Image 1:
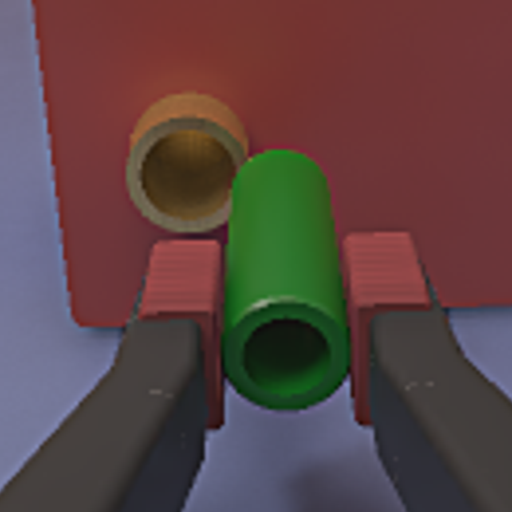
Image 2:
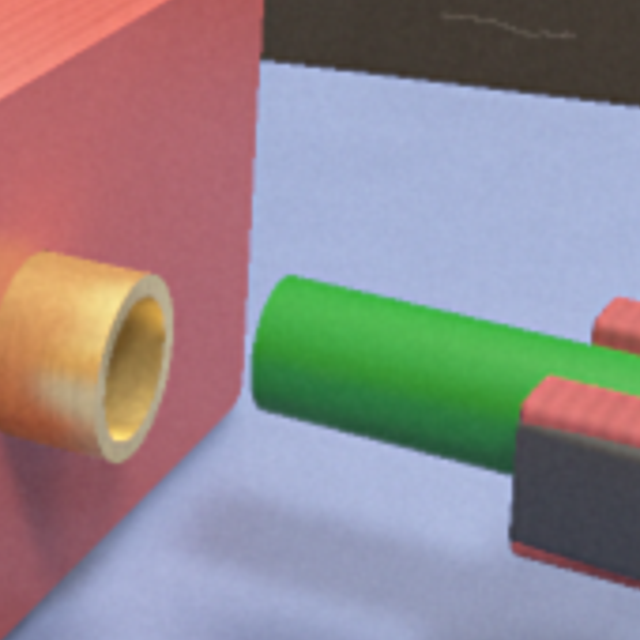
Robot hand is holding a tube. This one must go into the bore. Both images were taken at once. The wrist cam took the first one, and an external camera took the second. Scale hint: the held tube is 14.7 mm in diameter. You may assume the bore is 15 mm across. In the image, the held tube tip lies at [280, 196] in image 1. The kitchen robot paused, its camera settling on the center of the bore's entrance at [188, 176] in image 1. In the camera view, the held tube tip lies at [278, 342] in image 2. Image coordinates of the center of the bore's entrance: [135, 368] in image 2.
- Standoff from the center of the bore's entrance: 10.4 mm
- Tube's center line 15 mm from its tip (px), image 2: [411, 375]
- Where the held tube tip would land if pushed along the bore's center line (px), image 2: [188, 322]
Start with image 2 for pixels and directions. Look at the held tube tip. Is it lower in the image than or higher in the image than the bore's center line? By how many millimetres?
5.8 mm higher
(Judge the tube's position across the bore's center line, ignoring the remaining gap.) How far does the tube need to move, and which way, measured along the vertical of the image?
5.8 mm toward the bottom
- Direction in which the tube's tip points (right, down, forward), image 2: [-0.88, -0.13, 0.46]
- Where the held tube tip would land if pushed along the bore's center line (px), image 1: [276, 171]
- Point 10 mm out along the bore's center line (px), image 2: [225, 389]
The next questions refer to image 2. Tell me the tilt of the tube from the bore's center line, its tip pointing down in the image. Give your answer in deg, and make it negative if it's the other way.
-1
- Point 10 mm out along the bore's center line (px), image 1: [187, 199]
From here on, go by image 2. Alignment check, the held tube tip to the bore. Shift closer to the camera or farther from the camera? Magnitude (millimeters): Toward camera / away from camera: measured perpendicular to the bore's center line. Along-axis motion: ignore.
12.5 mm closer
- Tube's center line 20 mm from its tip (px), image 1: [282, 252]
